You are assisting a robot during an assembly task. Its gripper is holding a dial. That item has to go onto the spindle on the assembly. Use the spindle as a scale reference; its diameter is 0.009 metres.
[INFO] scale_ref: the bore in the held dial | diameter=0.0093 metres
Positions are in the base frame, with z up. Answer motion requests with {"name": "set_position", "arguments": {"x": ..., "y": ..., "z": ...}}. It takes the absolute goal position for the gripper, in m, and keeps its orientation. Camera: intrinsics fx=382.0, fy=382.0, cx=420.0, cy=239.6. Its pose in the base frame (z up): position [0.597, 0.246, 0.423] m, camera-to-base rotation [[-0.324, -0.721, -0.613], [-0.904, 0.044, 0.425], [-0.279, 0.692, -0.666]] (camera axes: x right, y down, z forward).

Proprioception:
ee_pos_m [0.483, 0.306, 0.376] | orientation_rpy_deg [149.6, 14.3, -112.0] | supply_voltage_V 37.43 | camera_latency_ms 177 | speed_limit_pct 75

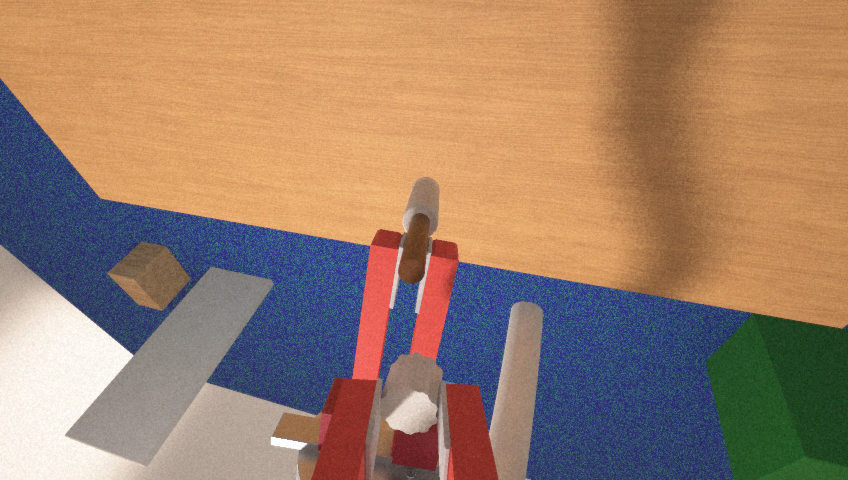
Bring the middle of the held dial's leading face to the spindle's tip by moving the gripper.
{"name": "set_position", "arguments": {"x": 0.517, "y": 0.301, "z": 0.357}}
